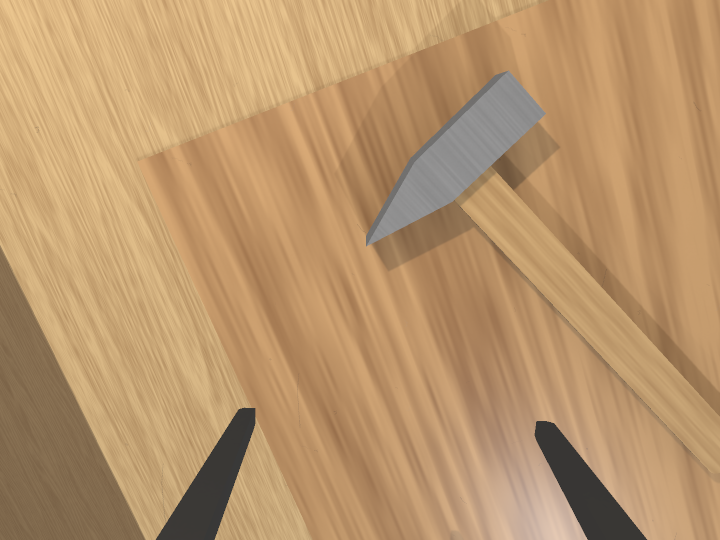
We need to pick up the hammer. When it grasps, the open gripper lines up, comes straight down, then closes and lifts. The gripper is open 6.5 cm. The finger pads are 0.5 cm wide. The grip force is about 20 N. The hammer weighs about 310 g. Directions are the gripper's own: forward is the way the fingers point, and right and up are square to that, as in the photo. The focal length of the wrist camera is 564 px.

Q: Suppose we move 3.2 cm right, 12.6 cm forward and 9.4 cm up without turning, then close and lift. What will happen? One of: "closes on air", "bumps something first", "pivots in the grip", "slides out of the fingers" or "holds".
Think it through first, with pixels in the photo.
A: Open fingertips: (391, 52) and (551, 60)
Their height above the table: 0.8 cm
Way in: clear.
Between the pads: nothing. They close 0.4 cm to the side of it.
Answer: closes on air
